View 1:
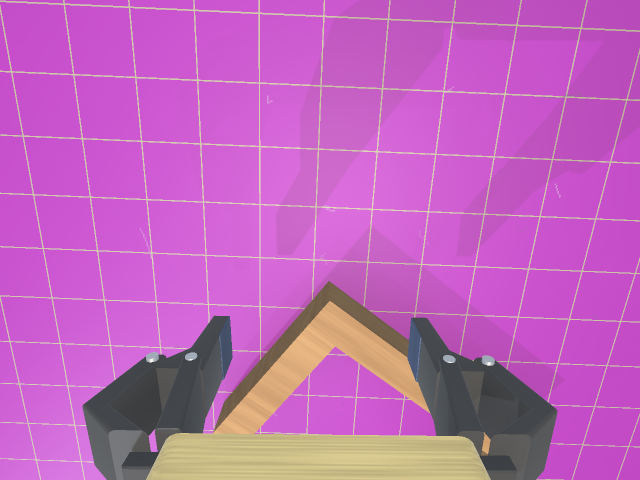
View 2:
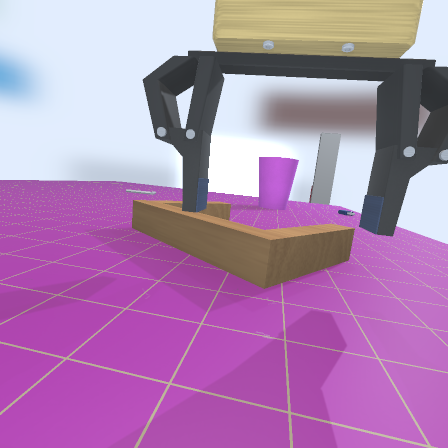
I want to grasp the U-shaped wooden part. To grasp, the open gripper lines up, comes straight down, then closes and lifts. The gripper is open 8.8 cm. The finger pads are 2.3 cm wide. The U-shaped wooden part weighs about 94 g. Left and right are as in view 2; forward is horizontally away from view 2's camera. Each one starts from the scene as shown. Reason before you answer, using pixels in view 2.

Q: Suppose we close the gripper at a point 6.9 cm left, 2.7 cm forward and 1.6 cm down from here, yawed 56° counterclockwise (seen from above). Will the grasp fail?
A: Open fingertips: [92, 233] and [211, 223]
Their height above the table: 1.8 cm
Way in: clear.
The fingers overlap it by 0.8 cm from their tips.
Width at the pads: 1.8 cm
Once gripped, the pads press on it head-on.
Weight: about 94 g
Center of mass: [219, 229], 2.8 cm horizontally from the middle of where it's gripped
The pads can hold that.
Answer: No

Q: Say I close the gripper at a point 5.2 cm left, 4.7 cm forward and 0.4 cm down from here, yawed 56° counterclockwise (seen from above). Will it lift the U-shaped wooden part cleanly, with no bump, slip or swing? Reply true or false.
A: Open fingertips: [138, 208] and [234, 207]
Their height above the table: 3.0 cm
Way in: clear.
Between the pads: nothing. They close 0.5 cm short of it.
Answer: false

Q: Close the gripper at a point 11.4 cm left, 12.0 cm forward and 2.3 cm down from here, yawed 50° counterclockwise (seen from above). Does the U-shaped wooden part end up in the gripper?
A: Open fingertips: [90, 213] and [177, 212]
Their height above the table: 1.1 cm
Way in: clear.
Between the pads: nothing. They close 0.4 cm to the side of it.
Answer: No

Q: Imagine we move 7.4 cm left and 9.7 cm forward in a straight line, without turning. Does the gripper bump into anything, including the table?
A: Path of the gripper's tip: [280, 219] to [175, 194]
Height above the table: 3.4 cm to 3.4 cm
Nothing is in the way.
Answer: No
